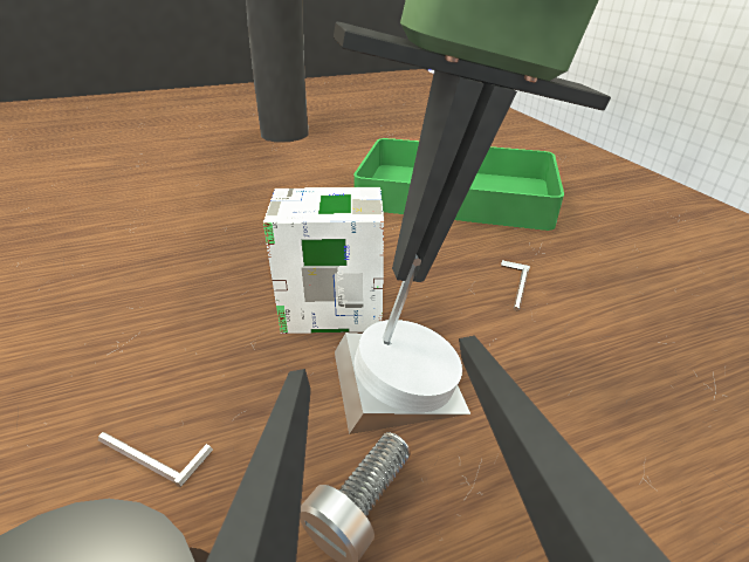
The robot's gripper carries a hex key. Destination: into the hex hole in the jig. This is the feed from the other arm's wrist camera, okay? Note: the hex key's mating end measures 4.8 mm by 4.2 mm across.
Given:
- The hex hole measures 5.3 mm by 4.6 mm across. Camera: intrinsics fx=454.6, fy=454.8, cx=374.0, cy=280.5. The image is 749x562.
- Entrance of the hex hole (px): [387, 342]
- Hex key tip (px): [386, 339]
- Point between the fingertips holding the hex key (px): [407, 277]
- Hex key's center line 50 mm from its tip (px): [413, 265]
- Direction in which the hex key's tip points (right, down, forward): [-0.26, 0.82, 0.51]
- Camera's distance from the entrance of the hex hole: 25.8 cm
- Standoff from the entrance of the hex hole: 2 mm
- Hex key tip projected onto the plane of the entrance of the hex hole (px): [385, 341]
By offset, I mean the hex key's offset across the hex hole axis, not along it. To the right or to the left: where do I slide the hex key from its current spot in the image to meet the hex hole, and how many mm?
To the right, 1 mm
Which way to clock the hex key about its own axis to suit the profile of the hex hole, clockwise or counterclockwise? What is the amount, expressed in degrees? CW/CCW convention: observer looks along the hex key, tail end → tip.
Can't tell exactly from this view: somewhere between 41 deg clockwise and 9 deg counterclockwise. A closer look or another angle would help.
